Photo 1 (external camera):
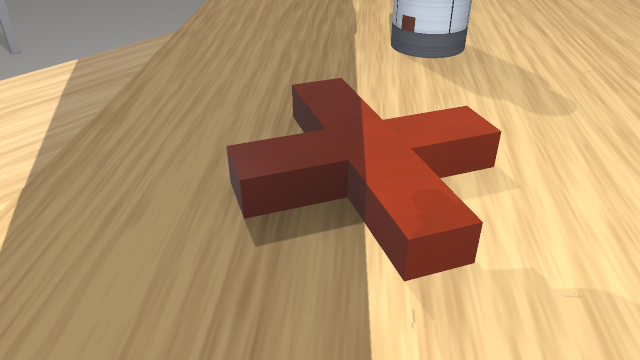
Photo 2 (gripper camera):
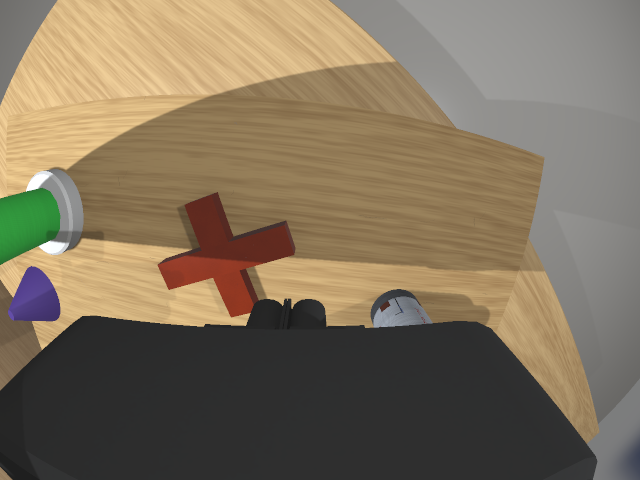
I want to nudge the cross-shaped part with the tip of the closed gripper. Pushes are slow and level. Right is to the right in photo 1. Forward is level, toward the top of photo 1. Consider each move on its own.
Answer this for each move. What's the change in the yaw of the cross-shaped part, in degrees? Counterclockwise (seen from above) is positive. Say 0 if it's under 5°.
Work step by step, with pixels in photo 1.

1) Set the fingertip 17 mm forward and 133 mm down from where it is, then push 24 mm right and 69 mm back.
Center of mass: (365, 156)
Path: (300, 82) to (352, 146)
The line of the push goes through the center of mass.
That leaves almost no lever to turn it.
Answer: 0

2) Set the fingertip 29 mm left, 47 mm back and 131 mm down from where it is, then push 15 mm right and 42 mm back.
Center of mass: (365, 156)
Path: (227, 137) to (250, 194)
Looking along the push, its line passes 48 mm right of the center of mass.
Pushing on the right turns it counterclockwise.
Answer: 30

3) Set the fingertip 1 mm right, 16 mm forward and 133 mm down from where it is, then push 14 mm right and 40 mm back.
Center of mass: (365, 156)
Path: (301, 82) to (328, 115)
The line of the push goes through the center of mass.
That leaves almost no lever to turn it.
Answer: 0
